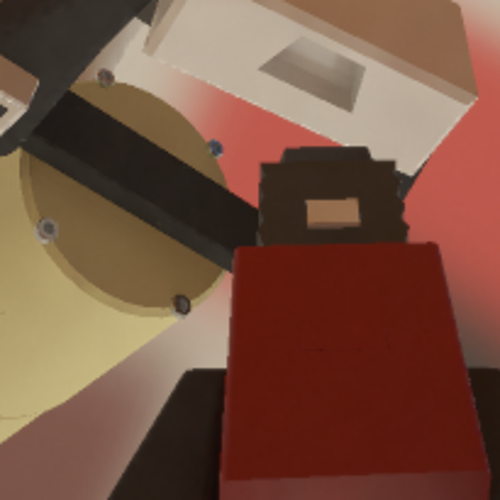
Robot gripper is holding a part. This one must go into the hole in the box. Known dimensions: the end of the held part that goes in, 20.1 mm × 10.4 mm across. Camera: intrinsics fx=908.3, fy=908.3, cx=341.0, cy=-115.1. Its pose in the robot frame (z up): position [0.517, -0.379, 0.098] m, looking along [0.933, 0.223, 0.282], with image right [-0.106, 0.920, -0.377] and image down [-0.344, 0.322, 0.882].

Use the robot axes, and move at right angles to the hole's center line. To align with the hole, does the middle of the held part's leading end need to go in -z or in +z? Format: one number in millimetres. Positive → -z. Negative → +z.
+0.7

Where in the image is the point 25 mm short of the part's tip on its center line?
(334, 290)

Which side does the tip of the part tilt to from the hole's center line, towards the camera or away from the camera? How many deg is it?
6° away

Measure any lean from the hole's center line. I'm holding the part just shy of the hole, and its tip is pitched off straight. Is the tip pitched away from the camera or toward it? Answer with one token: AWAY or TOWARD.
AWAY

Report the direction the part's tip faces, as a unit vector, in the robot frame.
[1.00, 0.03, -0.03]

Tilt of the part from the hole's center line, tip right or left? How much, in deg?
4° left

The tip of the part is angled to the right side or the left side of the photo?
It is angled to the left side.

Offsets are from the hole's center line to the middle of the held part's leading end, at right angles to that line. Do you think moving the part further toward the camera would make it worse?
No

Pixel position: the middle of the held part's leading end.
(325, 171)

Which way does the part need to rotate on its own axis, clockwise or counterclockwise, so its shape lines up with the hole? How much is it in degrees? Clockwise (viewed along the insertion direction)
29° clockwise

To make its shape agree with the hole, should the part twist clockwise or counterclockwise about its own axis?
clockwise

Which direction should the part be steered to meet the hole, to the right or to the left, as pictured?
It should be steered to the left.

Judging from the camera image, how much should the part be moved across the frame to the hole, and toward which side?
1.6 mm toward the left

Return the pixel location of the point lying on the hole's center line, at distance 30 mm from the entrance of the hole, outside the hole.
(315, 193)

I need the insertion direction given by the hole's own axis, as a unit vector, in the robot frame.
[0.99, 0.06, -0.14]

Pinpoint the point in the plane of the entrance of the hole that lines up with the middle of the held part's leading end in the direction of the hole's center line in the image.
(327, 77)

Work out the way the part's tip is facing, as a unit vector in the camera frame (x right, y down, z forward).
[-0.06, -0.36, 0.93]

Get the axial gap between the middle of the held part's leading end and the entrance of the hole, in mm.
24.0

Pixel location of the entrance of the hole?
(319, 71)
